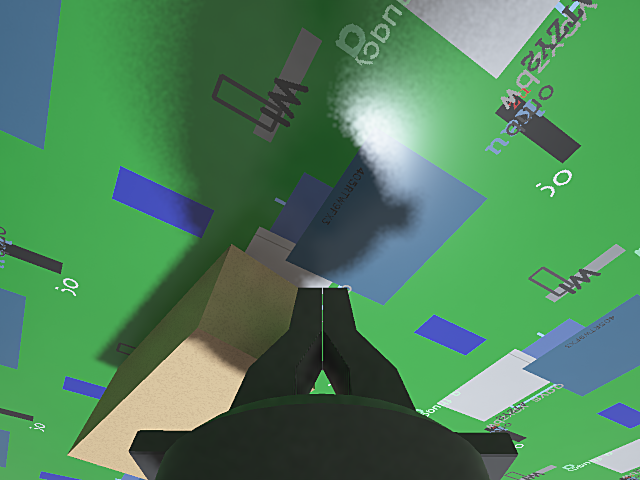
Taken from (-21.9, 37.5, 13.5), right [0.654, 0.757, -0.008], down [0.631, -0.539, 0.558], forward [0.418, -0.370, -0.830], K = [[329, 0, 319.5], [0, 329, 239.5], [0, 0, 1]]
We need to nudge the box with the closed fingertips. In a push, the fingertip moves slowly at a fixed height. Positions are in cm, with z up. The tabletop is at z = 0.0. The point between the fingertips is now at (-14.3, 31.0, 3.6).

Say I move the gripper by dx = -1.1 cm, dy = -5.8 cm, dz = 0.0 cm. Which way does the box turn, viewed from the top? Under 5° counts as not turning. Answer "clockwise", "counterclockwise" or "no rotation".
counterclockwise

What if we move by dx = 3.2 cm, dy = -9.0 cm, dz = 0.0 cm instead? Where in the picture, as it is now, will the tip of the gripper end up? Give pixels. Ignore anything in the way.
(239, 413)

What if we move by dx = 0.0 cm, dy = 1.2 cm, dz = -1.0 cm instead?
(343, 278)
